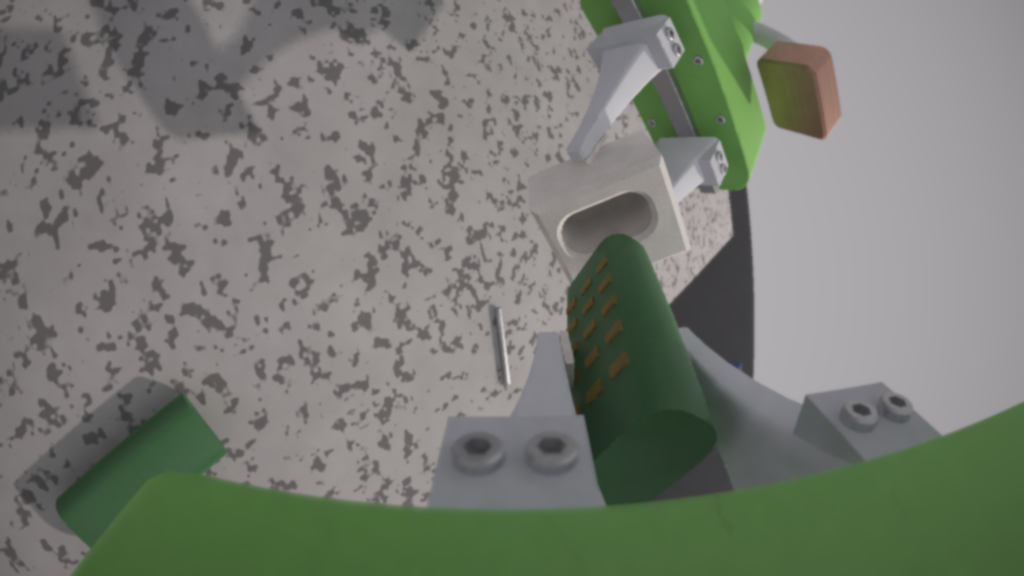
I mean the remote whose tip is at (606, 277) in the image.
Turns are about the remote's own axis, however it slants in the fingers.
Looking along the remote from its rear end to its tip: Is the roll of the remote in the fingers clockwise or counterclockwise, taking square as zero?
Clockwise
